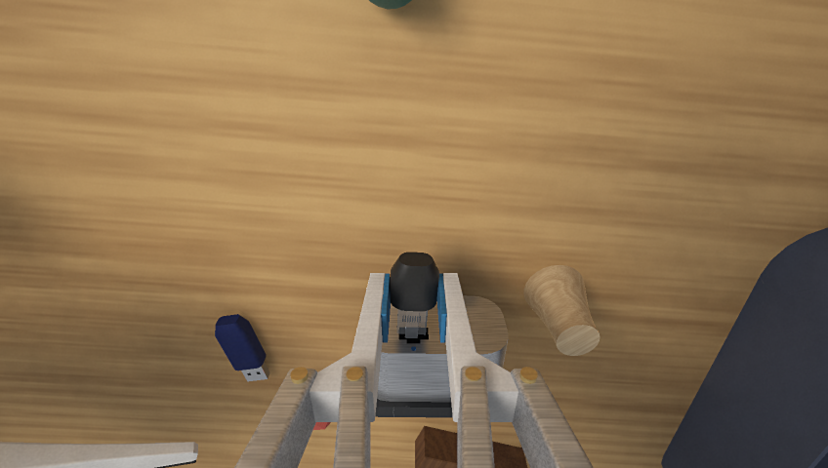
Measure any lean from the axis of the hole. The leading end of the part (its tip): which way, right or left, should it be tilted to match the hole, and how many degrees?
Right, 2.1°
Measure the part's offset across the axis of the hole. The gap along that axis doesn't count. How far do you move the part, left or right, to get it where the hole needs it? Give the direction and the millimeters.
1 mm right
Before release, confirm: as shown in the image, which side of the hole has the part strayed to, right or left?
Left
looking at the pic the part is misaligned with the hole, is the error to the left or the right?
to the left
